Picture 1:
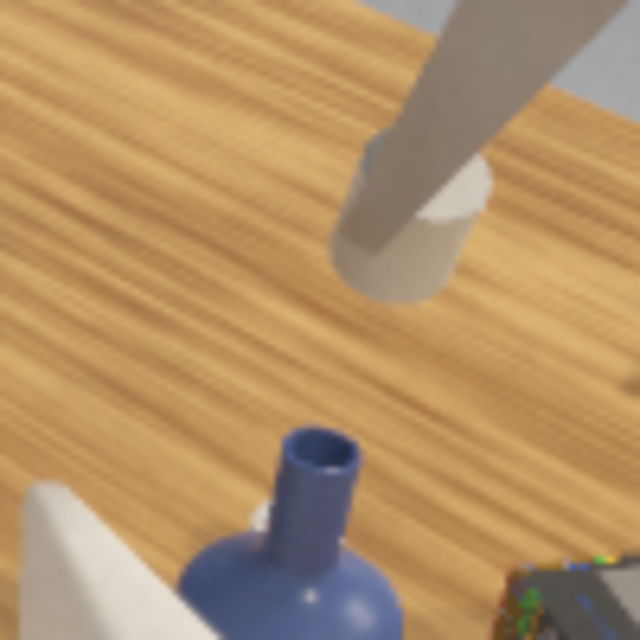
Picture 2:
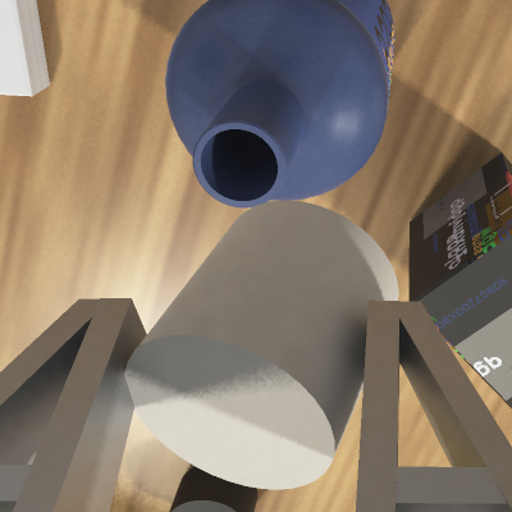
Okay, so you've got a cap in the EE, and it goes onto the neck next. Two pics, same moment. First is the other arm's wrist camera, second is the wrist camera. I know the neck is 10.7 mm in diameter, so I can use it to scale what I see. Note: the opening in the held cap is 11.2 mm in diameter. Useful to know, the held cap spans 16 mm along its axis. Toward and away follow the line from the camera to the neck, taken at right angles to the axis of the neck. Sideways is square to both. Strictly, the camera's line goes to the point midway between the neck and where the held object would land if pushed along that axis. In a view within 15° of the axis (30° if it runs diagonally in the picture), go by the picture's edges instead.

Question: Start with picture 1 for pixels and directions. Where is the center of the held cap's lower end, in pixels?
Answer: (388, 258)
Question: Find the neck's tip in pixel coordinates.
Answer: (322, 448)
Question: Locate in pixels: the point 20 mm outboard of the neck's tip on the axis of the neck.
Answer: (349, 320)
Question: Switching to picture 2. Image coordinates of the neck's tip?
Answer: (239, 165)
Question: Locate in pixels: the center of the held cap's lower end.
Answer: (311, 275)
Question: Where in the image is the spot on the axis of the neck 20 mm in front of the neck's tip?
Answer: (195, 244)
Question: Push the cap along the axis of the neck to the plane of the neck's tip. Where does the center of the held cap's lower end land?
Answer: (335, 175)
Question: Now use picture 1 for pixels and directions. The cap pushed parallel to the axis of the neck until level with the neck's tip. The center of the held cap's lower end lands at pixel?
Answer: (354, 410)
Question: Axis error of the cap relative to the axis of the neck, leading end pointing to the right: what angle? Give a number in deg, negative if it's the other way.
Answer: -8
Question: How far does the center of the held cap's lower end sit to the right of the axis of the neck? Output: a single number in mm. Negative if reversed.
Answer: 3
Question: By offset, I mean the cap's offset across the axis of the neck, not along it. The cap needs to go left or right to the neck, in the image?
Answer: Left
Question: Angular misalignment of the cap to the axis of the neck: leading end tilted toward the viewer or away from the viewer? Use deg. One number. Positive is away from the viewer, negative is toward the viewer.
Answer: 17
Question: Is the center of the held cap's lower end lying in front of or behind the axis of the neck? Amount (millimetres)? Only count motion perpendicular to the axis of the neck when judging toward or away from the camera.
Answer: 11 mm behind
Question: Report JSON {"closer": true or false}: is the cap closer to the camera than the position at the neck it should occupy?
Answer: {"closer": false}
